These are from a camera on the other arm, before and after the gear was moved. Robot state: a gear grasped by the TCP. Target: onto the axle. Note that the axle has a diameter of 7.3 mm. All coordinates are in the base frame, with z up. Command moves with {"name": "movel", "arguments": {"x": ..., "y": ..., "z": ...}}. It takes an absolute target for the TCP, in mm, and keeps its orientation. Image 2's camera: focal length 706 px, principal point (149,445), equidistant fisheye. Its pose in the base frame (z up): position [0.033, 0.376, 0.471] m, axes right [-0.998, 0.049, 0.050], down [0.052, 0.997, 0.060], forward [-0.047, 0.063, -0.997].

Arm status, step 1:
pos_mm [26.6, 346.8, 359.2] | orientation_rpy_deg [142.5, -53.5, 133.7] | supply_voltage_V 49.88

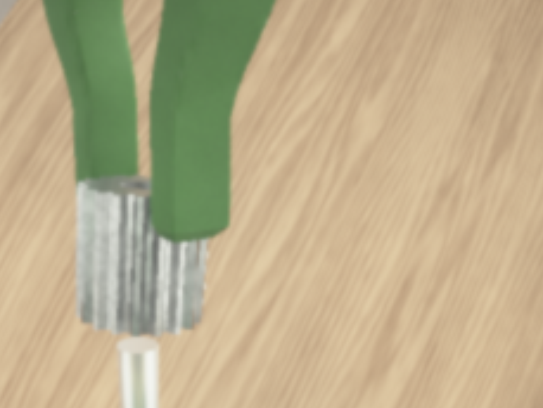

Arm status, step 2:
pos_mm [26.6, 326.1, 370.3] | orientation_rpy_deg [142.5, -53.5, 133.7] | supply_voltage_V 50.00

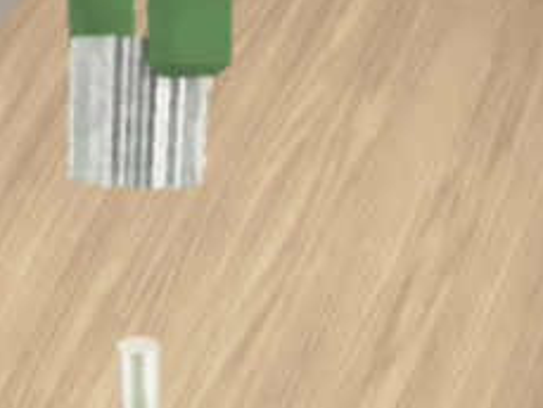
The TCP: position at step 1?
[26.6, 346.8, 359.2]
